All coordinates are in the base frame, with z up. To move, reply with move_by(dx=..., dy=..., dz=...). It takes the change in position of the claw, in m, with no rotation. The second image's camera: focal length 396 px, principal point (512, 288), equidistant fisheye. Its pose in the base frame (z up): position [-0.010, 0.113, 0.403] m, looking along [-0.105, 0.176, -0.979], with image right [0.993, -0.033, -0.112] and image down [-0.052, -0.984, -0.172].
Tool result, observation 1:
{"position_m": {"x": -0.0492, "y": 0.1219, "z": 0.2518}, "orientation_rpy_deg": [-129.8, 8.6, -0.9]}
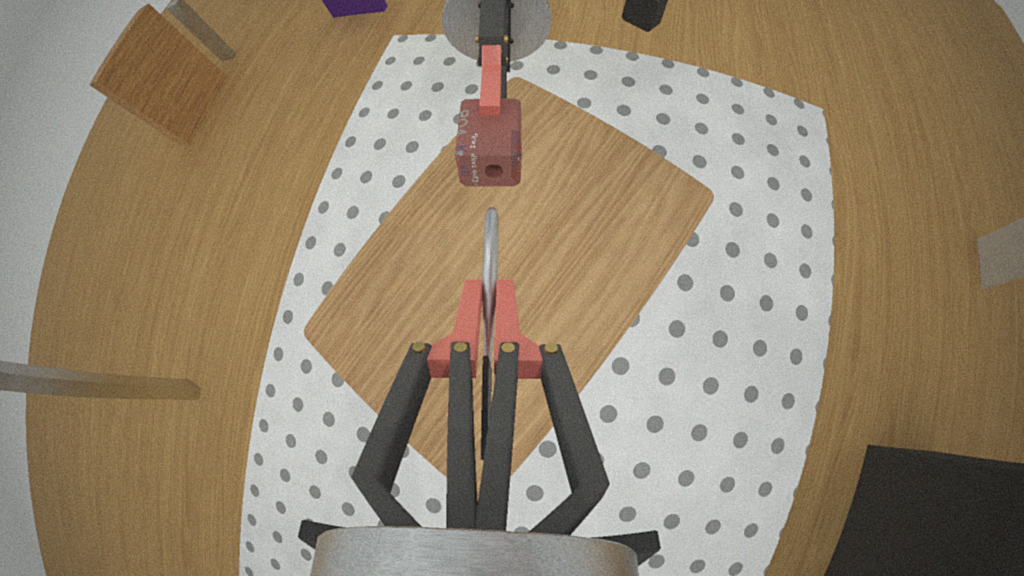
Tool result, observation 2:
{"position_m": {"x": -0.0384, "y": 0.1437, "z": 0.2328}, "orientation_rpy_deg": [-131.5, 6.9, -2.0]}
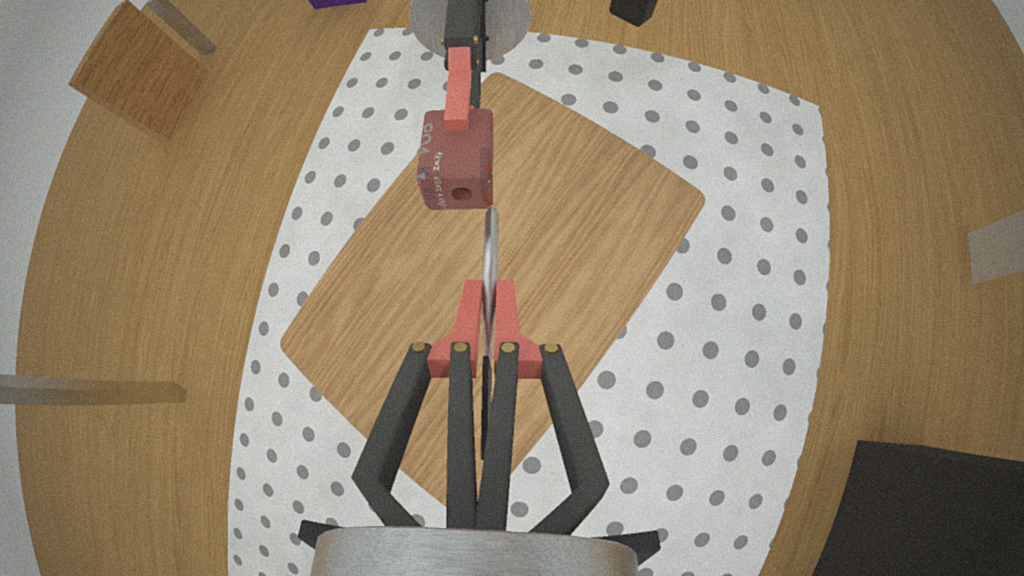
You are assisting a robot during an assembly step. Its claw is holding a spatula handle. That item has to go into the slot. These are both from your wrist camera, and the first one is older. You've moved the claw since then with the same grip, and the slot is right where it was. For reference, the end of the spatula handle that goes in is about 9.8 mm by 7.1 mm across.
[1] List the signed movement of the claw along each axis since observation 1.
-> {"x": 0.0108, "y": 0.0218, "z": -0.0190}
